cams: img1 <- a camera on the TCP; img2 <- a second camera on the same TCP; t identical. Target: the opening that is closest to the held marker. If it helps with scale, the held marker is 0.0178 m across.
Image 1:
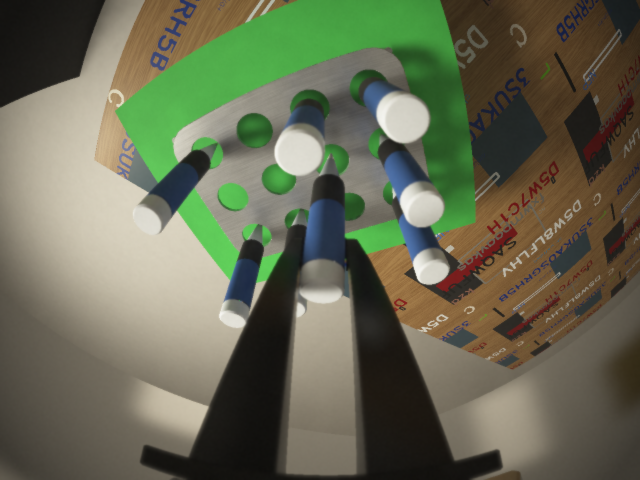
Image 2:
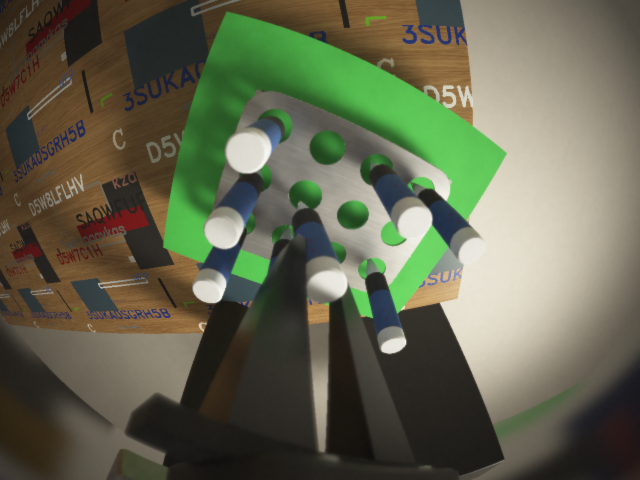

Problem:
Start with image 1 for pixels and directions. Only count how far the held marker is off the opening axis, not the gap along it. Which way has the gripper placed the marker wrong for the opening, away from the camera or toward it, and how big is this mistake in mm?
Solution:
Toward the camera, 5.6 mm.

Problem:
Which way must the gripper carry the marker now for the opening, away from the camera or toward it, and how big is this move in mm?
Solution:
Away from the camera, 5.6 mm.

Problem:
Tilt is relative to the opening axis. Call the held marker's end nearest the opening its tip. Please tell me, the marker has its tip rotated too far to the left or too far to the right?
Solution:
Too far to the right.

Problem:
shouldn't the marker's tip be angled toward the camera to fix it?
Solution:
no

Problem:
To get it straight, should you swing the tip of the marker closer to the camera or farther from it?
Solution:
farther

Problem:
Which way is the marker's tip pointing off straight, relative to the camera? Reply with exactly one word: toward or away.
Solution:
toward
